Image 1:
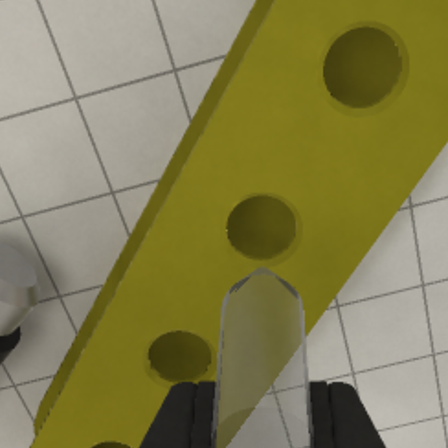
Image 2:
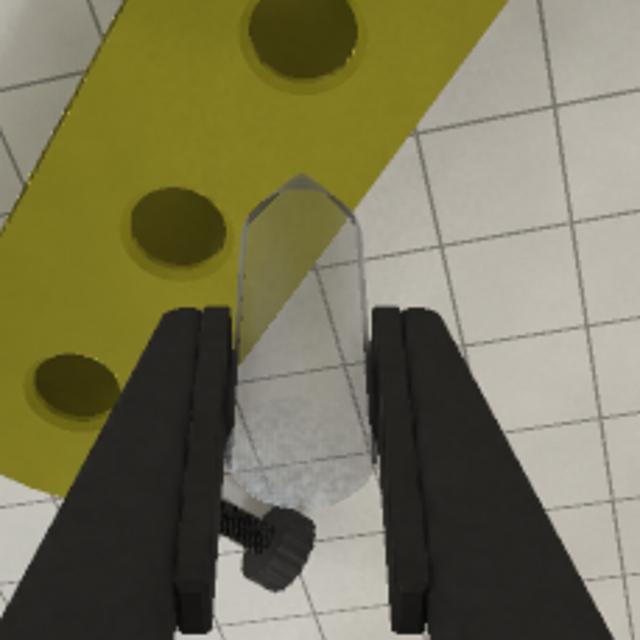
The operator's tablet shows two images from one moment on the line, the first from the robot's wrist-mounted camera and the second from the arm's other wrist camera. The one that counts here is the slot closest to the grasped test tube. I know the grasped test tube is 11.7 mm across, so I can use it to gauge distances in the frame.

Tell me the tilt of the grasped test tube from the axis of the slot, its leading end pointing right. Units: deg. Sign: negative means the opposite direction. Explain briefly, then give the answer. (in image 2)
Leading end at (301,186)
30 mm back along its center line: (301,369)
If it were straight, that would be at (281,369)
The difference has a component of 19.8 px right
At about 12.01 px/mm, that's 19.8 / 12.01 = 1.6 mm
Its tail end leans asin(1.6 / 30) = 3° that way, so its leading end points left
Answer: -3

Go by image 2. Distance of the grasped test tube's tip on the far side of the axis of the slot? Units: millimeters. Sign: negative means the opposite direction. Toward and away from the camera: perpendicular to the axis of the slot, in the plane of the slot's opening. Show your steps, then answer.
Image 2: leading end at (301,186), slot at (302,36)
Image 1: leading end at (262,275), slot at (261,231)
Let g be the gap along the axis, d the offset away from image 2's camera, and s the offset to the right in image 2
s ≈ 1.8 mm
In image 2 it looks 14.9 mm out along the axis: 0.4 g + 0.92 d - 0.01 s = 14.9
In image 1 it looks 6.6 mm out along the axis: 0.43 g - 0.88 d - 0.2 s = 6.6
Solving: g = 26.1 mm, d = 4.9 mm
Answer: +4.9

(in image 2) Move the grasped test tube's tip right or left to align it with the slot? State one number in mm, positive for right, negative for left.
-1.8

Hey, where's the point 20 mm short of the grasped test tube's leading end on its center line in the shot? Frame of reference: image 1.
(262,347)

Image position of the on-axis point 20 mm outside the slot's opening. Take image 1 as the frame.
(268,285)

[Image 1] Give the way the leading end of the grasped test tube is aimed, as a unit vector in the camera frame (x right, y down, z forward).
[0.00, -0.59, 0.81]

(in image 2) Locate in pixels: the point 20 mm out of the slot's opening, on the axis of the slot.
(292,115)

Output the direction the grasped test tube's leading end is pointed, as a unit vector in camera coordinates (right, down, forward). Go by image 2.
[0.00, -0.59, 0.81]

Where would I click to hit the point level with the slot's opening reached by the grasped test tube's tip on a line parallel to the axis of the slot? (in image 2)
(313,76)

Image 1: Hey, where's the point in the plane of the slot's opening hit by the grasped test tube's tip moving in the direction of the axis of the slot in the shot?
(254,205)

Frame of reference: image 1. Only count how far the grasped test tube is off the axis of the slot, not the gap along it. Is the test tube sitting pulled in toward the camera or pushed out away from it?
Pulled in toward the camera, 5.2 mm.

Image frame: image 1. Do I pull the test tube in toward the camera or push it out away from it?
Push it out away from the camera, 5.2 mm.
